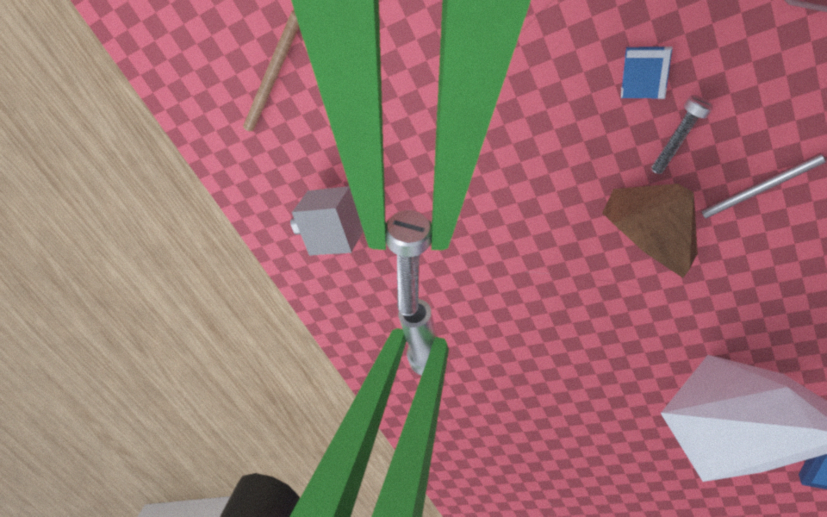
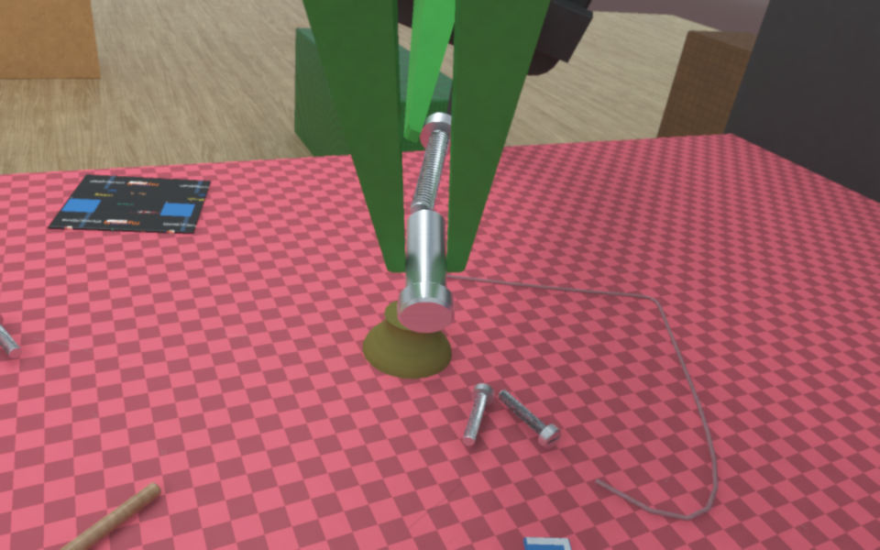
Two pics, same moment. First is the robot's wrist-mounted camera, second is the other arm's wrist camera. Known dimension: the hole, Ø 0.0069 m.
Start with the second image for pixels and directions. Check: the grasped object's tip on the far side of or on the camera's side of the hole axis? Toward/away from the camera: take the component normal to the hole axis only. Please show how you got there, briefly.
The second image: tip at [421, 212], hole at [426, 224]
The first image: tip at [407, 307], hole at [414, 313]
Let g be the gap along the axis, d the offset away from the second image's camera, and s the offset to the right in the second image
s ≈ -1.3 mm
In the second image it looks 3.0 mm out along the axis: 0.7 g - 0.71 d = 3.0
In the first image it looks 2.1 mm out along the axis: 0.54 g + 0.71 d - 0.45 s = 2.1
Solving: g = 3.6 mm, d = -0.6 mm
Answer: camera's side
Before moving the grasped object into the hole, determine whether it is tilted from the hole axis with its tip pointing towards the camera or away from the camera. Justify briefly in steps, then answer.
Tip at [421, 212]
30 mm back along its center line: [438, 143]
If it were straight, that would be at [421, 137]
The difference has a component of 4.3 px away from the camera
At about 2.86 px/mm, that's 4.3 / 2.86 = 1.5 mm
Its back end leans asin(1.5 / 30) = 3° that way, so its tip points towards the camera
Answer: towards
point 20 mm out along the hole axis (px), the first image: [403, 274]
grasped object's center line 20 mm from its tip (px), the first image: [408, 267]
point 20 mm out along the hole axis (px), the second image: [426, 171]
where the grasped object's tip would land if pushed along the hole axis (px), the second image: [420, 222]
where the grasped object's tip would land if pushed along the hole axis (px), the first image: [409, 314]
